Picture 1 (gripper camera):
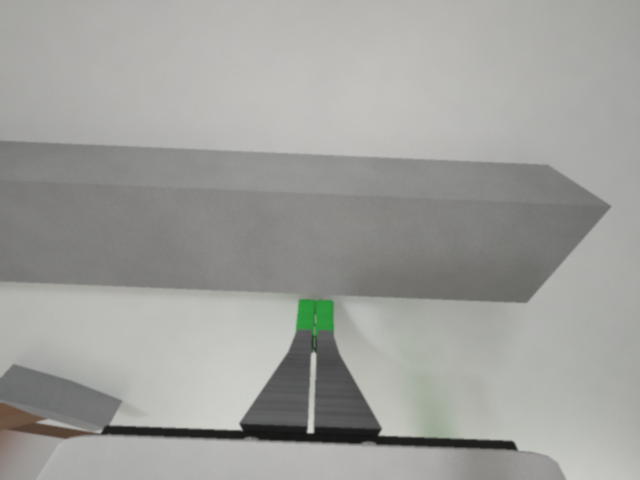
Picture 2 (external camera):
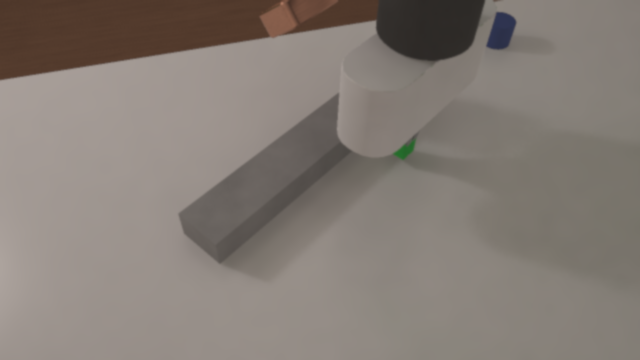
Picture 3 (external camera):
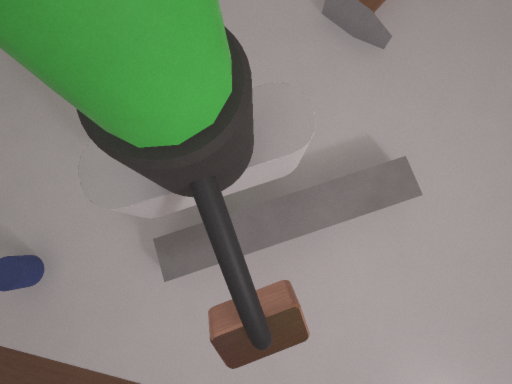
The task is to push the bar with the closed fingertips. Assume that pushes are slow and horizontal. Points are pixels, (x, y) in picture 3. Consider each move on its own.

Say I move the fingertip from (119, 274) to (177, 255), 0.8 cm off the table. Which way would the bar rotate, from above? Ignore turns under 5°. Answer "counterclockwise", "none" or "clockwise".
none

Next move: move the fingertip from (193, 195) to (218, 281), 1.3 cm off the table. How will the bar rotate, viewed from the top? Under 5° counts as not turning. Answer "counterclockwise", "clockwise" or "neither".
counterclockwise

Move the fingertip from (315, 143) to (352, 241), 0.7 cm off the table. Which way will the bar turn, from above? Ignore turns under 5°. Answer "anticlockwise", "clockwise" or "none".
clockwise

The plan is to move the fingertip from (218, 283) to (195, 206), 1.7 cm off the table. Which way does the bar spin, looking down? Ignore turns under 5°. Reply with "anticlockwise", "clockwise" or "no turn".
clockwise

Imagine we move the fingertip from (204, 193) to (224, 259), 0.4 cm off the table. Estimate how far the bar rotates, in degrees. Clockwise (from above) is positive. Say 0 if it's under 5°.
-19

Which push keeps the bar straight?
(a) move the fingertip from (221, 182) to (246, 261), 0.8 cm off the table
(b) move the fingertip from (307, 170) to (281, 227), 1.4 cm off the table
(b)
